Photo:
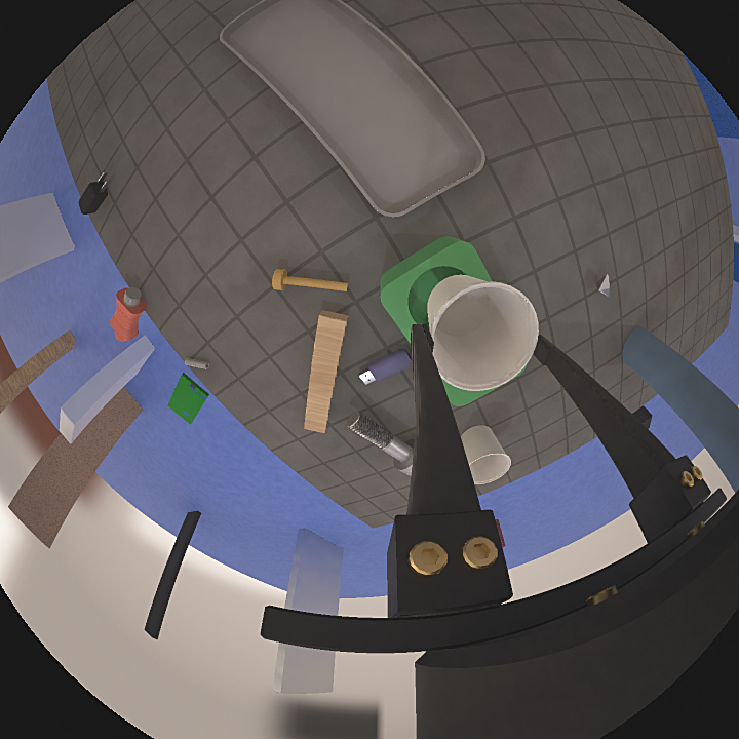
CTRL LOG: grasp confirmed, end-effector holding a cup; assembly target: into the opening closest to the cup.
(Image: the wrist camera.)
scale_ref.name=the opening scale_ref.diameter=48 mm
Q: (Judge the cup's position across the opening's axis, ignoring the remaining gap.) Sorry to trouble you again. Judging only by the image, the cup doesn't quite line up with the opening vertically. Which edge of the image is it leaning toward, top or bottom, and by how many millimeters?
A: Top, 1.9 mm

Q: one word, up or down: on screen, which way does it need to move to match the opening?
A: down

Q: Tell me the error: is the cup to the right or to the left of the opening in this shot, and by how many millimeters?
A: To the right, 6.5 millimeters

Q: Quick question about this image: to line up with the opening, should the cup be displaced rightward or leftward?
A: It should be displaced leftward.
